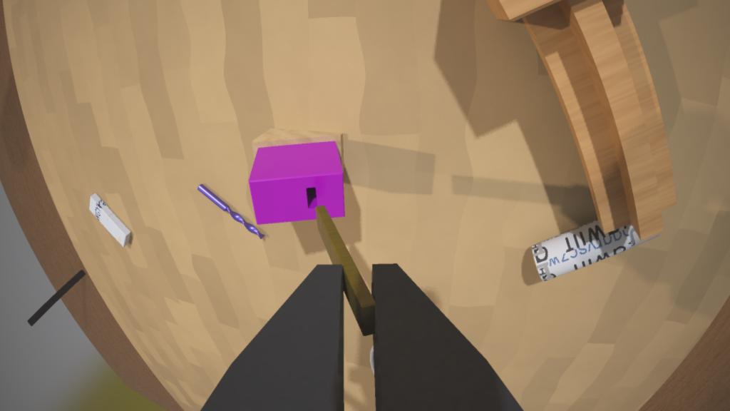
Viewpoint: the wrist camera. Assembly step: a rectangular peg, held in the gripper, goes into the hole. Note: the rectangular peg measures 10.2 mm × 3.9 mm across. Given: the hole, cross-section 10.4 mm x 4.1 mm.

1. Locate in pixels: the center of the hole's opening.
(311, 198)

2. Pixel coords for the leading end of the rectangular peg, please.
(321, 217)

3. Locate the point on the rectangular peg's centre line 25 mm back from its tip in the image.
(334, 245)

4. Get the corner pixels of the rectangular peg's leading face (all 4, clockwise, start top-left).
(315, 206), (324, 204), (327, 227), (317, 229)

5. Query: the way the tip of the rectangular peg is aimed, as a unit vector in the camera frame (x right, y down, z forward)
[-0.29, -0.36, 0.89]

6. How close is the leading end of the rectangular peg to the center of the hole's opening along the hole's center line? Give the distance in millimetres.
12.2 mm

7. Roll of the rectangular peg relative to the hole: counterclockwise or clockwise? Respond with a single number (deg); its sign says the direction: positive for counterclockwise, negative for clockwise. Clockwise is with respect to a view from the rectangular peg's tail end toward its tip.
0

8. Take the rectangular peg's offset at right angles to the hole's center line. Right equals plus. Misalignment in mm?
3.2 mm

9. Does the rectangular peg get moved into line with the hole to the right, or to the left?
left

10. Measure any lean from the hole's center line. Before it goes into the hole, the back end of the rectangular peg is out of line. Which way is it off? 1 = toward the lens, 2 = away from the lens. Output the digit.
1

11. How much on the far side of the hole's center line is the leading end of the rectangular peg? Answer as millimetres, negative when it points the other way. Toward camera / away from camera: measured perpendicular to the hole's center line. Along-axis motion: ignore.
2.2

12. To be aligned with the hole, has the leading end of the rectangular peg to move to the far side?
No

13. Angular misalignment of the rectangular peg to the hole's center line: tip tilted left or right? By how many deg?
Left, 8°

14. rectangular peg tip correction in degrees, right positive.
8
